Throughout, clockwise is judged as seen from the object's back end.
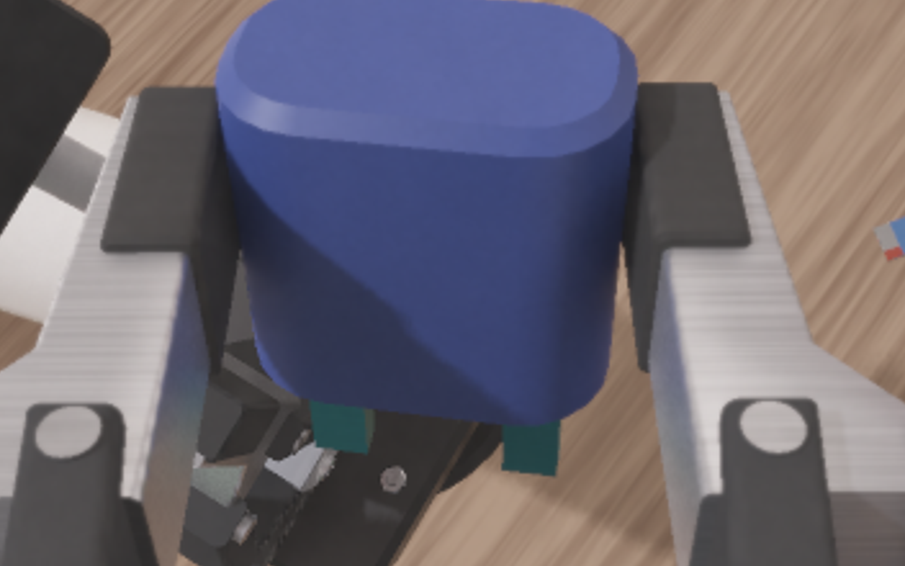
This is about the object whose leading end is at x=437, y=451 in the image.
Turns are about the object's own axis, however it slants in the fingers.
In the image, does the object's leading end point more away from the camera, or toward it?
Away
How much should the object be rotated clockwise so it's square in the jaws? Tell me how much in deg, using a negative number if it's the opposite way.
-9
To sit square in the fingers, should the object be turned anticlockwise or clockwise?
Anticlockwise
